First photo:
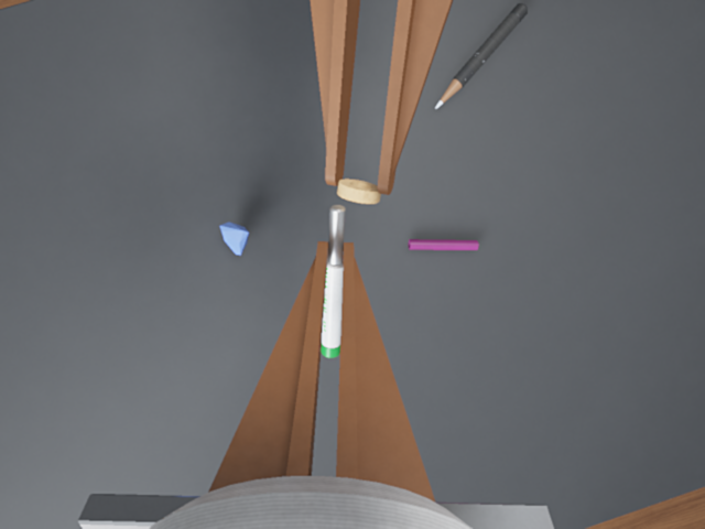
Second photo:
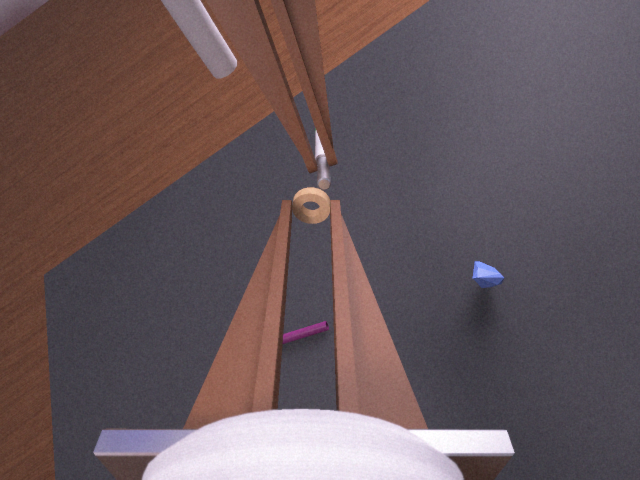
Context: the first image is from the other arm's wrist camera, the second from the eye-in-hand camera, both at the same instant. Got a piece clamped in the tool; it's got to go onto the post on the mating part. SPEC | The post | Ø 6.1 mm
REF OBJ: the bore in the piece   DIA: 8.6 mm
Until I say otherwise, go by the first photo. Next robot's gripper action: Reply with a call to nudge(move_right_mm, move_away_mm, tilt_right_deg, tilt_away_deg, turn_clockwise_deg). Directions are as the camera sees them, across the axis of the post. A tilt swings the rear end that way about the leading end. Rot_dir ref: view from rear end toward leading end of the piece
nudge(-7.6, -5.5, -7, -6, 0)
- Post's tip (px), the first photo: (337, 207)
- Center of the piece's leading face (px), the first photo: (358, 197)
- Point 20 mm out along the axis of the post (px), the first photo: (340, 154)
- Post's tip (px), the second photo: (324, 184)
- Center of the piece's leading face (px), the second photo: (311, 202)
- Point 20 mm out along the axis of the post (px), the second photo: (324, 207)
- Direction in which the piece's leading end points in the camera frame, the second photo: [0.08, -0.69, 0.72]
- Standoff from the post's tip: 2.5 mm
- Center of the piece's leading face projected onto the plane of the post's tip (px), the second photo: (312, 199)
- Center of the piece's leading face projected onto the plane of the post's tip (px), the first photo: (357, 203)
